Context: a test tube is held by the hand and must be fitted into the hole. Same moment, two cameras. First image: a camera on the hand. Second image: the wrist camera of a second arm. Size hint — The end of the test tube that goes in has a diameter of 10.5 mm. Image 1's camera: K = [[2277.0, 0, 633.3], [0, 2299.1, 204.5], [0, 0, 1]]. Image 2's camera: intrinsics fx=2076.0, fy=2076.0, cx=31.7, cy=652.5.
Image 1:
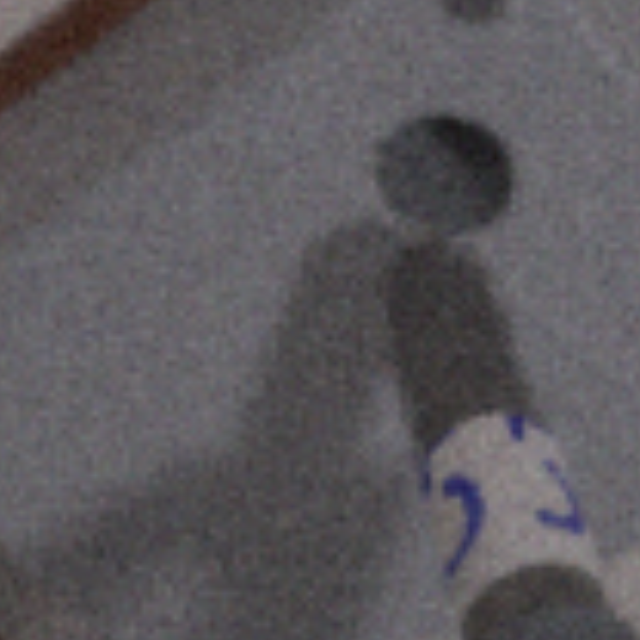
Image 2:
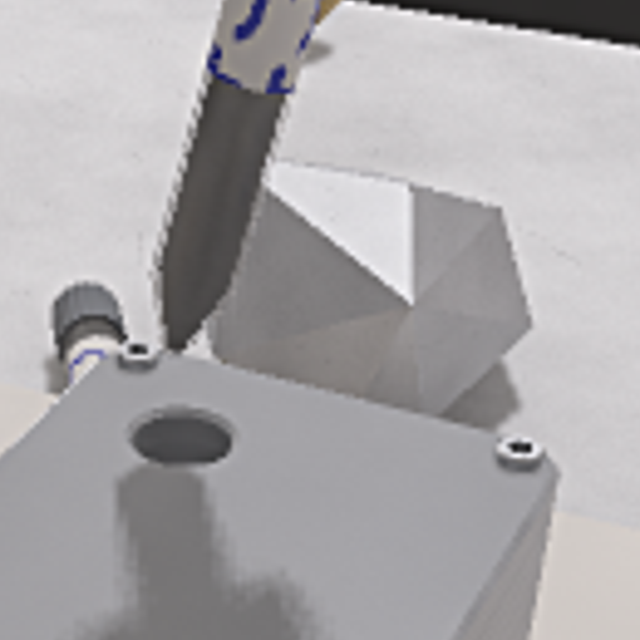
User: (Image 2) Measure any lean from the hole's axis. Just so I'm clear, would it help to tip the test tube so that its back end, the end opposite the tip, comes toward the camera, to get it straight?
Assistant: Yes
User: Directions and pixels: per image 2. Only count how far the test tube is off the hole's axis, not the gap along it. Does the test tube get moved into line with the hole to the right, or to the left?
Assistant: right
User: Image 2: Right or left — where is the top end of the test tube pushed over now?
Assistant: It is pushed over to the right.
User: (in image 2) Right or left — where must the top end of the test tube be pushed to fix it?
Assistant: It must be pushed to the left.
